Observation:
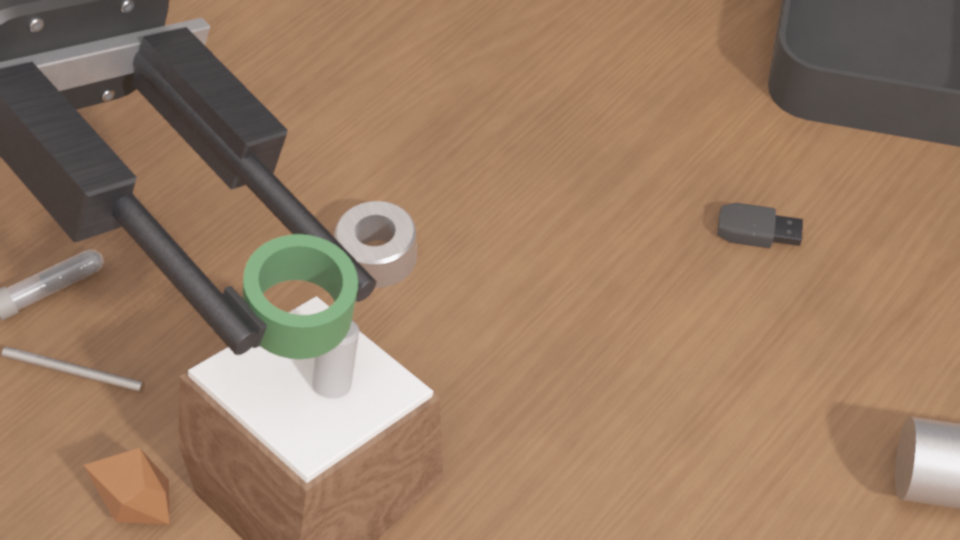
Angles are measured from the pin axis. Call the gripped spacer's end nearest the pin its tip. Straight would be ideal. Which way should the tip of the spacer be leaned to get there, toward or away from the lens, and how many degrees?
Toward the lens, 11°

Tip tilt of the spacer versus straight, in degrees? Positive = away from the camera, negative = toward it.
+11°

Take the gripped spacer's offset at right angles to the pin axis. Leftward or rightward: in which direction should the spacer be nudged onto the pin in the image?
Rightward

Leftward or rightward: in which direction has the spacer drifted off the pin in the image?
Leftward

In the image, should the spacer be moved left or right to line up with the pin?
Right

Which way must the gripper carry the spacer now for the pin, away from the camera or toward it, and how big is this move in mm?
Away from the camera, 11.9 mm.

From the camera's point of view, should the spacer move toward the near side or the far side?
Toward the far side.

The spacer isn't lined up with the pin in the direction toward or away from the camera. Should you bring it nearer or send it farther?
Farther
